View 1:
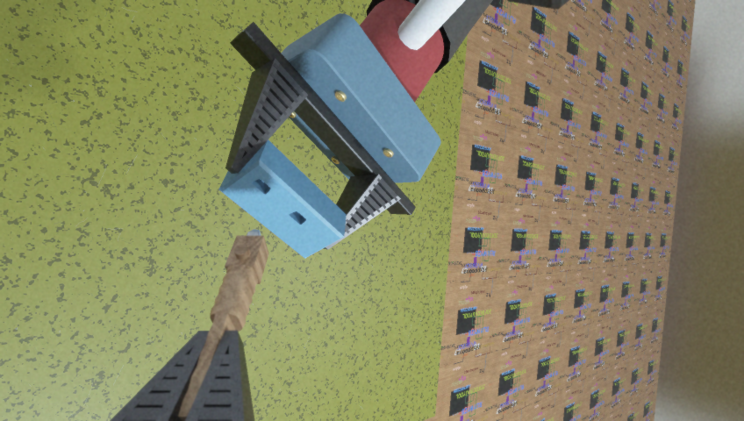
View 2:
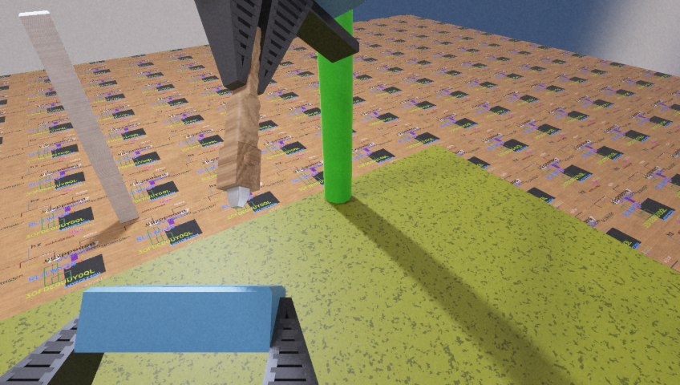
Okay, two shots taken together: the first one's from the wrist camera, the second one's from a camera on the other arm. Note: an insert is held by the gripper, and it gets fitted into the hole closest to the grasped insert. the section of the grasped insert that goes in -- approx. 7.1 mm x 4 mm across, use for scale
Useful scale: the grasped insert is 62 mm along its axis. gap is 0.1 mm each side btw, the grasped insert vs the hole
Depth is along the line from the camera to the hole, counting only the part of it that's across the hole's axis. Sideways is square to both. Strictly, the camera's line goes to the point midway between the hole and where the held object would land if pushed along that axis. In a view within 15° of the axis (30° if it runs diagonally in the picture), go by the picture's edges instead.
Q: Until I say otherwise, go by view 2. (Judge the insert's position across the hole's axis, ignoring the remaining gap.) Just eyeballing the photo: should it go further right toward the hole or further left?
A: It should go further right.
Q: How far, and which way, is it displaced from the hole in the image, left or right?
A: 4 mm left
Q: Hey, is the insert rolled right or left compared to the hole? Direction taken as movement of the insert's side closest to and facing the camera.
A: left
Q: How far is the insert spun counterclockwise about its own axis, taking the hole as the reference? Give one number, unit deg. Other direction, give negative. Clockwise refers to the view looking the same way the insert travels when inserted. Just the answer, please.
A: -35.8
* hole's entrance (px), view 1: [261, 186]
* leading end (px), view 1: [257, 233]
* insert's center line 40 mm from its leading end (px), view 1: [221, 336]
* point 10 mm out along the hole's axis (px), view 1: [255, 202]
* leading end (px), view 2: [236, 207]
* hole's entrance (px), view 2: [247, 286]
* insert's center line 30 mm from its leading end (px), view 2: [242, 116]
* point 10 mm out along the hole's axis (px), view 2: [249, 250]
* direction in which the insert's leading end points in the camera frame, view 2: [0.01, 0.96, -0.27]
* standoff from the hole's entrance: 23 mm
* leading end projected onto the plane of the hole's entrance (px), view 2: [231, 286]
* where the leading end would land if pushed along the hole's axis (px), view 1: [270, 193]
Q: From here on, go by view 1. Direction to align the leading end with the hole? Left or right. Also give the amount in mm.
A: left, 4 mm
